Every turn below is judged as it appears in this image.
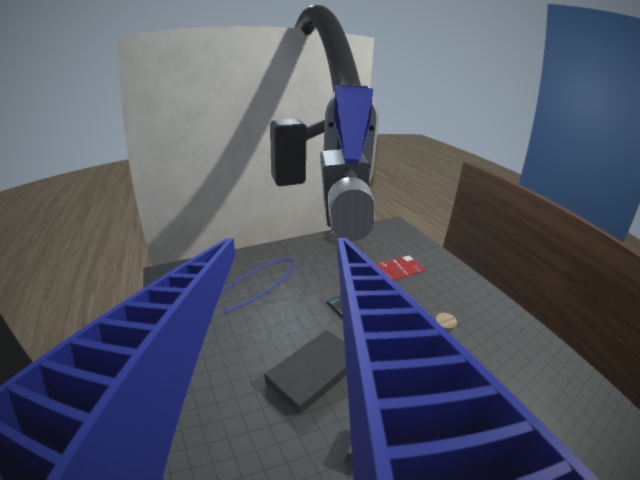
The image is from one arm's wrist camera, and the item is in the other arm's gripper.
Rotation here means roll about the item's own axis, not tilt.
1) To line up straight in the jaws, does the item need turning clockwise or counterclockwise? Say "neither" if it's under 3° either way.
Clockwise
